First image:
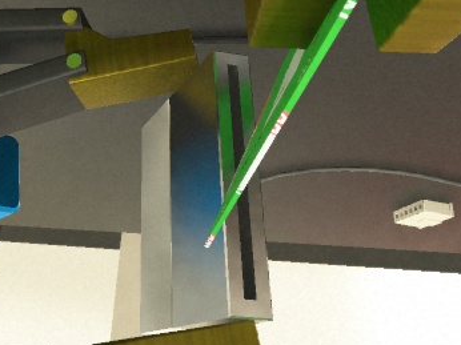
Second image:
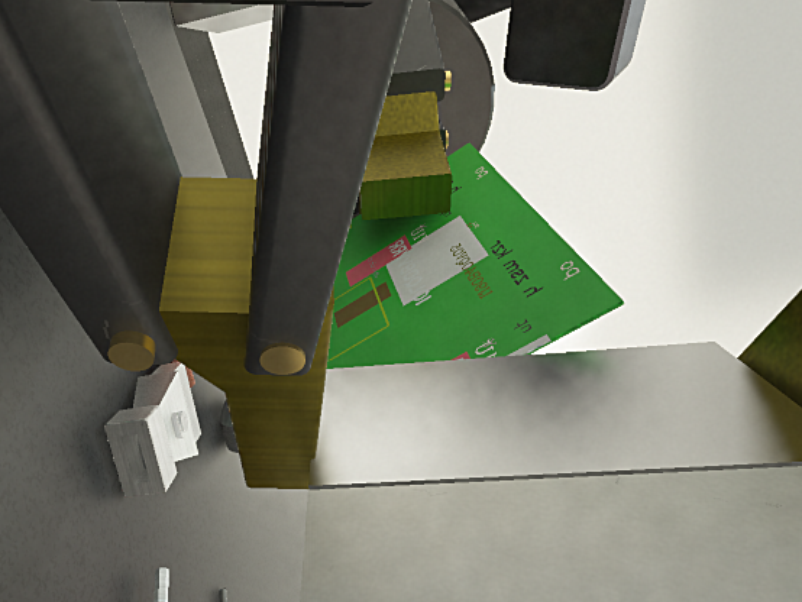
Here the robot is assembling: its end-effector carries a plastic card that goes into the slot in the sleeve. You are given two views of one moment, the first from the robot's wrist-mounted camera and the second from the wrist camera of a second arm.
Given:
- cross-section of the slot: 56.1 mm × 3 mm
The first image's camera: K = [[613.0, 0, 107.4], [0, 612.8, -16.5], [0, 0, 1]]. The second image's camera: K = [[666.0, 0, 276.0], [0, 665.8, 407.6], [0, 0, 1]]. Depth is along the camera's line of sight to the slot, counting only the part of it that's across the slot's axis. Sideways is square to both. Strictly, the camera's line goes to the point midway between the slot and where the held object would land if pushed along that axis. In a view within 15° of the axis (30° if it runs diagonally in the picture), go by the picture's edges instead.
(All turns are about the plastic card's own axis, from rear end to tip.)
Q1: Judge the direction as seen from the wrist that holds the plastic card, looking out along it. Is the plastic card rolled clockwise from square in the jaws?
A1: yes
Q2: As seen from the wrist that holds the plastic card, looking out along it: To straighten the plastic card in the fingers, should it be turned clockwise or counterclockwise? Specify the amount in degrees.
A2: counterclockwise, 27°
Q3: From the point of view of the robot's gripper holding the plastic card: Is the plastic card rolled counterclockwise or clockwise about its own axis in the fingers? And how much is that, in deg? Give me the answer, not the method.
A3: clockwise, 27°
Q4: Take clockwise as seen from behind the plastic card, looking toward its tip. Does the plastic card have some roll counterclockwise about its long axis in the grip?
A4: no
